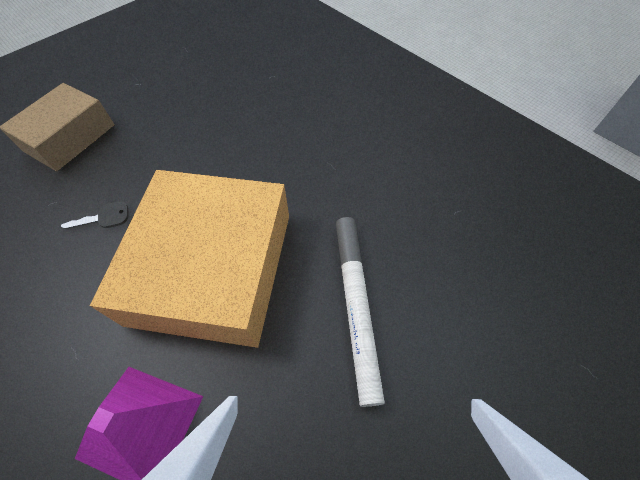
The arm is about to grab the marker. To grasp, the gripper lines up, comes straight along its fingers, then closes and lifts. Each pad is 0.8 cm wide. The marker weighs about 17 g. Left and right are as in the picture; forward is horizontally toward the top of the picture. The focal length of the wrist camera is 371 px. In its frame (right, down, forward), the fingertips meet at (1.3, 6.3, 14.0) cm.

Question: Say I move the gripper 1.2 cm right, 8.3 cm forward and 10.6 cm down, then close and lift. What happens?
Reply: It's held firmly, and lifts cleanly.
